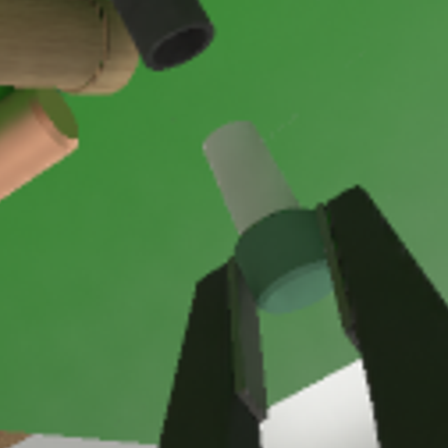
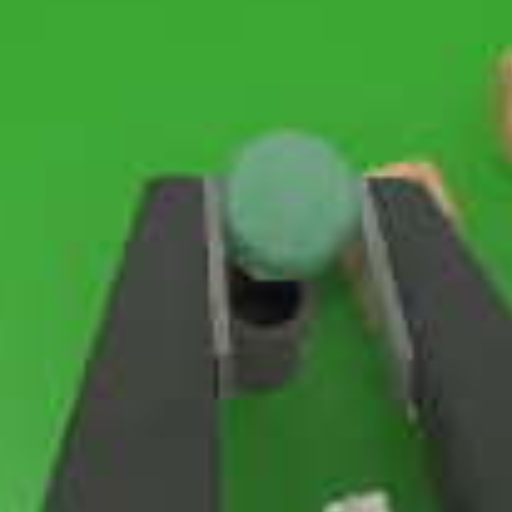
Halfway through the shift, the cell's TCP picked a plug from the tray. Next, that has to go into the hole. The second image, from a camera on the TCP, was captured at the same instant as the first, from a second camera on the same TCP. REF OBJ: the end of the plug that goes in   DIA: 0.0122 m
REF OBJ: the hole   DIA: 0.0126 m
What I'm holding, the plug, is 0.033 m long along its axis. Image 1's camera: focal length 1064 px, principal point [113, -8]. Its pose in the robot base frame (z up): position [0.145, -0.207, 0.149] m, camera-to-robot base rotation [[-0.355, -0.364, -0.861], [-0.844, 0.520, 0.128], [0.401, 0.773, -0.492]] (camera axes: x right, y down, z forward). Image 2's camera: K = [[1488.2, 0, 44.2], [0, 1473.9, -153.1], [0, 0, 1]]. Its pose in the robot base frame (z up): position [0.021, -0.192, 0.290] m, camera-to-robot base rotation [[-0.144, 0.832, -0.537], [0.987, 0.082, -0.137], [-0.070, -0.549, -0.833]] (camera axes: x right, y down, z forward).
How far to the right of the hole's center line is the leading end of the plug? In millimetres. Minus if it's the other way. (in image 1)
0.0

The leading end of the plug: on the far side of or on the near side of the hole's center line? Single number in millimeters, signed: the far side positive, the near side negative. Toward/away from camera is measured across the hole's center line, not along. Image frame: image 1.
0.0

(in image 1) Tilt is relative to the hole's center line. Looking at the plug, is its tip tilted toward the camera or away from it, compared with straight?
away

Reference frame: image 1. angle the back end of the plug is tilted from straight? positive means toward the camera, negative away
+8°

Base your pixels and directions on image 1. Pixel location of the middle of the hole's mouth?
[180, 47]

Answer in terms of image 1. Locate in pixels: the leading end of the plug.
[229, 138]

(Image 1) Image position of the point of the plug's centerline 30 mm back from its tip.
[296, 275]

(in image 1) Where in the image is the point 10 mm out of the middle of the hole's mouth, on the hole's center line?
[201, 87]

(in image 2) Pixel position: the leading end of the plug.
[272, 242]

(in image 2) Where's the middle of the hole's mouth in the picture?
[263, 288]

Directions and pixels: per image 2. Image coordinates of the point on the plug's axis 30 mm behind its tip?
[287, 201]

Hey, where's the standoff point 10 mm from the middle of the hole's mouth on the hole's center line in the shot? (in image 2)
[267, 268]

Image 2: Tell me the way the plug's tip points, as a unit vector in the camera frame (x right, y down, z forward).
[0.07, 0.42, 0.91]

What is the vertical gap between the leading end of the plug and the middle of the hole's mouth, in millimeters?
22.0 mm

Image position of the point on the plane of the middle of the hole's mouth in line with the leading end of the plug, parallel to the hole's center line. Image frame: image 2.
[263, 288]

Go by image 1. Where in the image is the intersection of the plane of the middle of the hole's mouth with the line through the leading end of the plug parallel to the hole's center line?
[180, 47]
